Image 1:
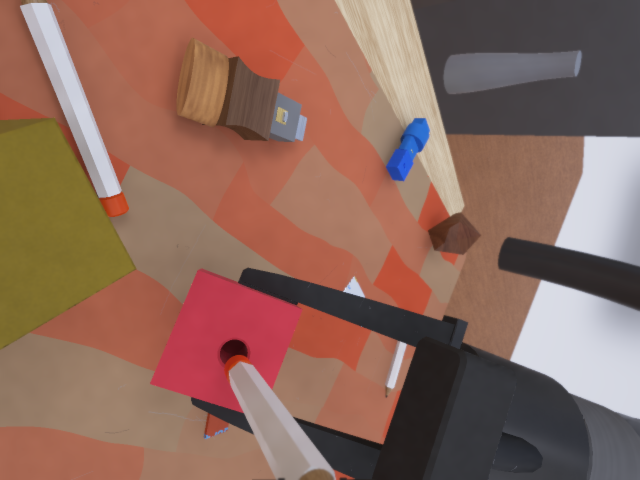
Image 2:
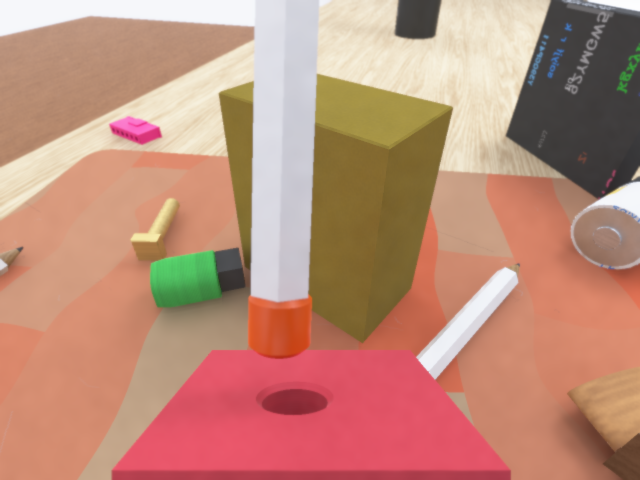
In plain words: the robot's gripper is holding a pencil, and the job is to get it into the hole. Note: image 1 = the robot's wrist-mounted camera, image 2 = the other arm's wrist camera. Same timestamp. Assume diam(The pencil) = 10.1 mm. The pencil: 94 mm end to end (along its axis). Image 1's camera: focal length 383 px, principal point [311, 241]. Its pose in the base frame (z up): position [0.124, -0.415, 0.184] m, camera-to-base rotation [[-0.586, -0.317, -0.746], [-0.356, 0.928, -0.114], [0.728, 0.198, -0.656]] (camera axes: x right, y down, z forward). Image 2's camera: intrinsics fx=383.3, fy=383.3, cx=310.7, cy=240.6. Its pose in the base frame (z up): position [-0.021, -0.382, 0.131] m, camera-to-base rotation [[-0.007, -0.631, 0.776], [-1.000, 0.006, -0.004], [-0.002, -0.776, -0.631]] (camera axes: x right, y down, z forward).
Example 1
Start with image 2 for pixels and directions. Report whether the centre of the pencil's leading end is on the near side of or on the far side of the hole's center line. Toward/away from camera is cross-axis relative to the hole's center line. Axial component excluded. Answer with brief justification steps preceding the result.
Image 2: leading end at [279, 347], hole at [294, 396]
Image 1: leading end at [237, 367], hole at [233, 353]
Let g be the gap along the axis, d the offset away from image 2's camera, and s the offset to the right in image 2
s ≈ -2.6 mm
In image 2 it looks 7.5 mm out along the axis: 0.92 g + 0.4 d + 0.01 s = 7.5
In image 1 it looks 0.7 mm across the axis (right is positive): -0.92 d + 0.4 s = 0.7
Solving: g = 9.0 mm, d = -1.9 mm
Final answer: Near side
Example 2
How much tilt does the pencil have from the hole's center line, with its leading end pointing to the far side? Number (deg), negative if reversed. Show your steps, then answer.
If it were straight, the pencil would be seen about 73° from end-on
It's seen about 65° from end-on
Its rear end leans 73 - 65 = 8° to the near side, so its leading end points to the far side
Final answer: 8
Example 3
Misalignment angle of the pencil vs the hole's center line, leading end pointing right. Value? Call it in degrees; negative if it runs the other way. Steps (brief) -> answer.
Leading end at [279, 347]
50 mm back along its center line: [288, 16]
If it were straight, that would be at [278, 36]
The difference has a component of 10.1 px right
At about 6.64 px/mm, that's 10.1 / 6.64 = 1.5 mm
Its rear end leans asin(1.5 / 50) = 2° that way, so its leading end points left
Final answer: -2
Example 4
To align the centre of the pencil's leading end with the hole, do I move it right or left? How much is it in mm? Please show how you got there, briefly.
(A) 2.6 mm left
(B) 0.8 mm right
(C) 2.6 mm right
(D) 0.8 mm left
Leading end at [279, 347], hole at [294, 396]
Gap along the axis ≈ 9.0 mm
Pushed straight in, it lands at [279, 402]
Its miss has a component of 15.7 px left
Scale that way ≈ 6.03 px/mm
Offset = 15.7 / 6.03 = 2.6 mm
Final answer: C
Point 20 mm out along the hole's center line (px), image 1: [235, 367]
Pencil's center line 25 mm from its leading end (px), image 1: [250, 389]
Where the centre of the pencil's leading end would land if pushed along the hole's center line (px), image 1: [236, 361]
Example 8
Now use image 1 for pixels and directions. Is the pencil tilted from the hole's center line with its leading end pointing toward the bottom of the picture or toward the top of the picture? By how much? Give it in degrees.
1° up
